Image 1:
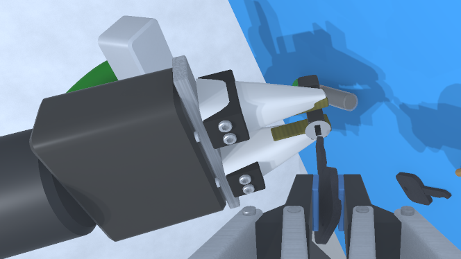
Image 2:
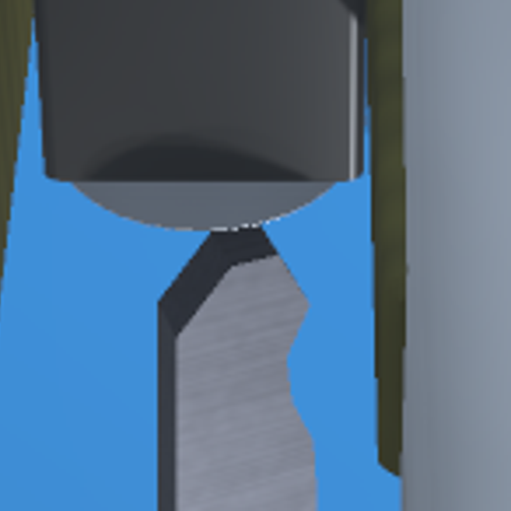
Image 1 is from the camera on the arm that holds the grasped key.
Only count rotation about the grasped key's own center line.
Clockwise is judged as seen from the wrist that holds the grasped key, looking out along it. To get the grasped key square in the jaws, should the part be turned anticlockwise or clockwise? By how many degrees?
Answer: 17 degrees anticlockwise
